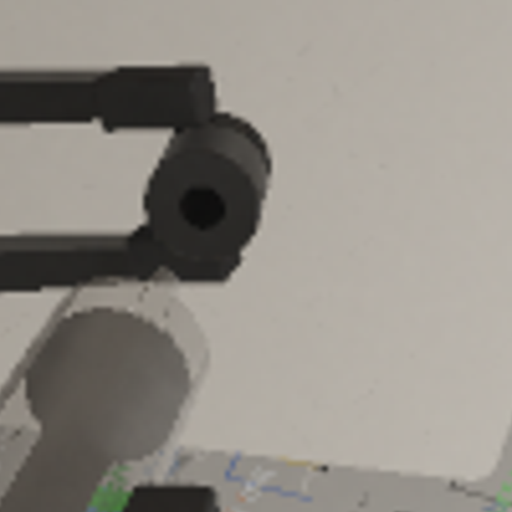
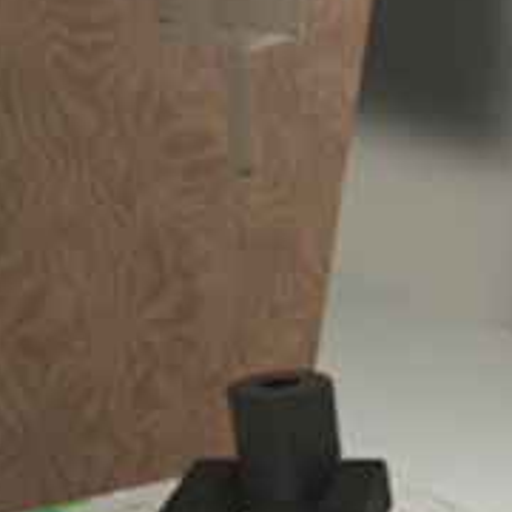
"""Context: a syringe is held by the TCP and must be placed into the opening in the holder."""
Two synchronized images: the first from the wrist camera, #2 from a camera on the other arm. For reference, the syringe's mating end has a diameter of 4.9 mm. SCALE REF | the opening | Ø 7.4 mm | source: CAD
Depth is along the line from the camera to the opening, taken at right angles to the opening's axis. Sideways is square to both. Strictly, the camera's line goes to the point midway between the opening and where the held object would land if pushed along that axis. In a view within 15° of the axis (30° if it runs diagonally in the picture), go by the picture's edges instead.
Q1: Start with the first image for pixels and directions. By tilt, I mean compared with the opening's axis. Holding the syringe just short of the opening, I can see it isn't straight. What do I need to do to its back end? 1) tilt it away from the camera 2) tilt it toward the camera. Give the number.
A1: 2
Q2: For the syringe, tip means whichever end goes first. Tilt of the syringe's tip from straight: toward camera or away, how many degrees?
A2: Toward, 8°
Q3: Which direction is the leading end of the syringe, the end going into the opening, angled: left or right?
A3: right
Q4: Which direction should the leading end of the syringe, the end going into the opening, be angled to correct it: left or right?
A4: left
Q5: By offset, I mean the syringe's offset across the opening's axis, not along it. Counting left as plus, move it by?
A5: -1.2 mm
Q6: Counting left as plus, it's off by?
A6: 1.2 mm
